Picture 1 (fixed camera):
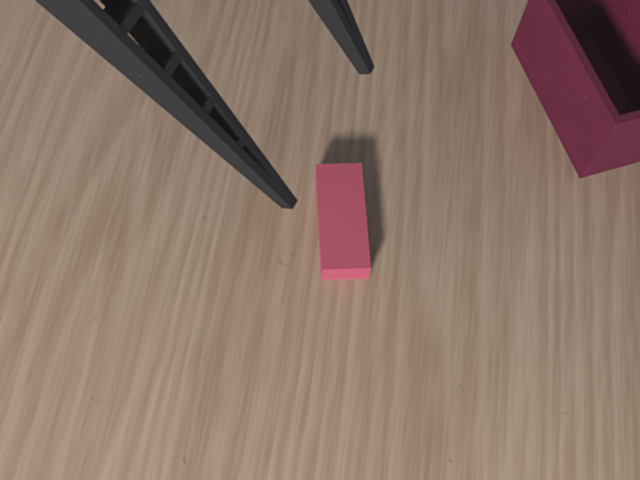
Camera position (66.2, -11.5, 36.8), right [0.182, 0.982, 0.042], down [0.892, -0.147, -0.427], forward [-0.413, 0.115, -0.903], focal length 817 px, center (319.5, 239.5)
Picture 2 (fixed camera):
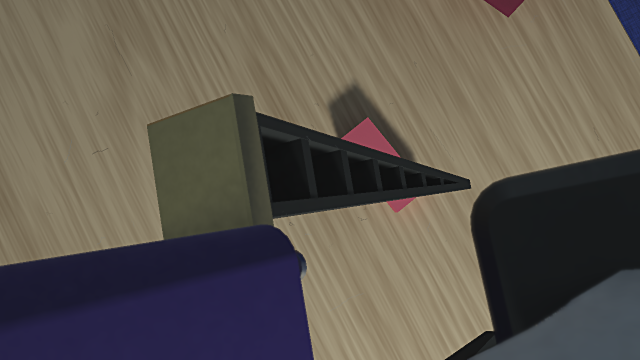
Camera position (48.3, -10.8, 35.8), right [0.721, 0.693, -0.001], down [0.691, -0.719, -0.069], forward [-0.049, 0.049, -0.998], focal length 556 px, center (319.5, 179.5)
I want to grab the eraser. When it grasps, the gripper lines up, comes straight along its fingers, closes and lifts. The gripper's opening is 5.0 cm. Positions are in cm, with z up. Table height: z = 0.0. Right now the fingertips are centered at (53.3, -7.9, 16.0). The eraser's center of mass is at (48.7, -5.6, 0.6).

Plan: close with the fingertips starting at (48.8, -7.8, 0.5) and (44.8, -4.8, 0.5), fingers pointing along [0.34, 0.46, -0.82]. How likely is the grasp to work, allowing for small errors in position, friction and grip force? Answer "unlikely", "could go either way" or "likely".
unlikely
